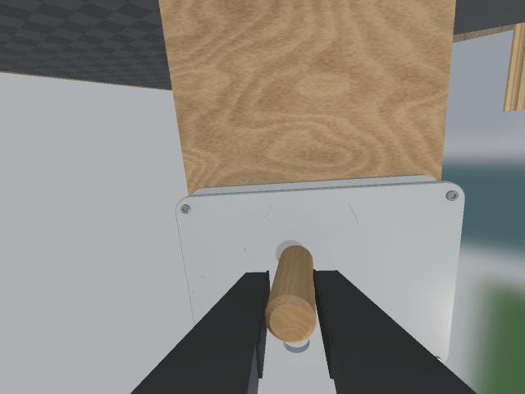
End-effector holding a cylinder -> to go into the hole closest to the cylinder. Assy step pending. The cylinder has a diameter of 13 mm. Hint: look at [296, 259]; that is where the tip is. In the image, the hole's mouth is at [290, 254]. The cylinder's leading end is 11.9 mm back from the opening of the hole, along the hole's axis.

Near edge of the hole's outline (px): [290, 240]
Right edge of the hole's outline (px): [305, 254]
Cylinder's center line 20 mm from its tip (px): [293, 283]
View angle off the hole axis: 25.9 degrees
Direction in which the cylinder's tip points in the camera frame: [0.15, -0.15, 0.98]
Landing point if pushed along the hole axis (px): [295, 247]
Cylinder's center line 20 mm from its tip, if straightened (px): [297, 288]

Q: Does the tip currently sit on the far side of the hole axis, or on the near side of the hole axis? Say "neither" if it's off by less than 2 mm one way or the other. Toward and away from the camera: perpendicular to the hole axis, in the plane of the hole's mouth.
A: Near side

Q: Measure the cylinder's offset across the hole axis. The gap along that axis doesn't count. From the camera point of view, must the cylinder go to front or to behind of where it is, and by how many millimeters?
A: To behind, 3 mm

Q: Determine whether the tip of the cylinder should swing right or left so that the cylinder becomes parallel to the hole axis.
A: Left

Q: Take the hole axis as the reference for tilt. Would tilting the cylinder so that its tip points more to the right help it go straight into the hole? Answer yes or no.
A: no

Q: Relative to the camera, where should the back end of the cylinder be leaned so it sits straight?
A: Away from the camera

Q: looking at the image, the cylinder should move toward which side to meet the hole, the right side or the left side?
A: the left side
